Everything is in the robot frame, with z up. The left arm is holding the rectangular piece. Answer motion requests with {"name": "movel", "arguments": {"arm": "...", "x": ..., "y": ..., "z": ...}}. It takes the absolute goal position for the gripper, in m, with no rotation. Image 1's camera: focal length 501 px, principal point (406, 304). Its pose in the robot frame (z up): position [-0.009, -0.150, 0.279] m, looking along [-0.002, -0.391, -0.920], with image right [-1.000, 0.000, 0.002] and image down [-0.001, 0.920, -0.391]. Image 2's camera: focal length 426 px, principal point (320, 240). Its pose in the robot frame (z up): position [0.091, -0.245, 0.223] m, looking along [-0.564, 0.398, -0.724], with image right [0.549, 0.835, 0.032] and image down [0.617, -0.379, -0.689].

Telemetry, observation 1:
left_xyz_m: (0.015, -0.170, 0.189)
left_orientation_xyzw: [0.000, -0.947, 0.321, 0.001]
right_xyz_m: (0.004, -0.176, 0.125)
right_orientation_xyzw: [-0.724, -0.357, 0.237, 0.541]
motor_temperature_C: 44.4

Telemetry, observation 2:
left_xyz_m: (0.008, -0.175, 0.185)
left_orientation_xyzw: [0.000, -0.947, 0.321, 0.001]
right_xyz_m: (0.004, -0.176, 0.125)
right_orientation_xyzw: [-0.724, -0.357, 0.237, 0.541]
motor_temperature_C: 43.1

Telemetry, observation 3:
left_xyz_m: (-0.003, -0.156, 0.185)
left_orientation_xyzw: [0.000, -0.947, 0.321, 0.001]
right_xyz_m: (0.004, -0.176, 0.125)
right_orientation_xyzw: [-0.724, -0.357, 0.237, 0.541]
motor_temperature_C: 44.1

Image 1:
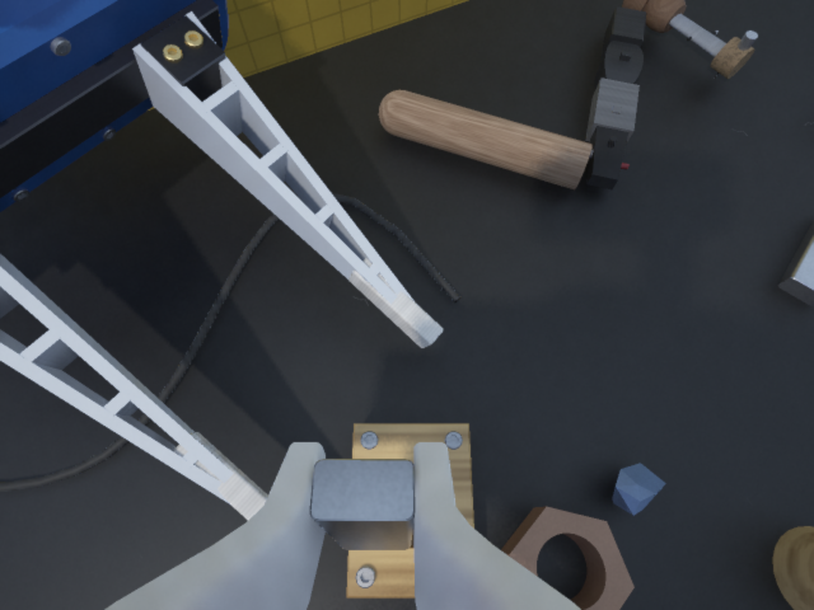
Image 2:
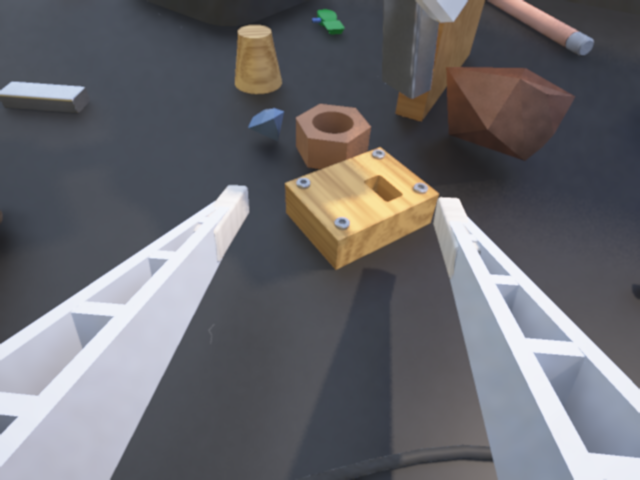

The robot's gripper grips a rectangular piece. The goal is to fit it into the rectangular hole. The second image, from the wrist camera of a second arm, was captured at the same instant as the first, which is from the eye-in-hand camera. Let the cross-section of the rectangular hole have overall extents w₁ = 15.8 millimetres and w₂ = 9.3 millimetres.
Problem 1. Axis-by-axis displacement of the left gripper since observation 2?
(-0.011, 0.019, 0.000)
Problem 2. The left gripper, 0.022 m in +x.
{"name": "movel", "arguments": {"arm": "left", "x": 0.019, "y": -0.156, "z": 0.185}}
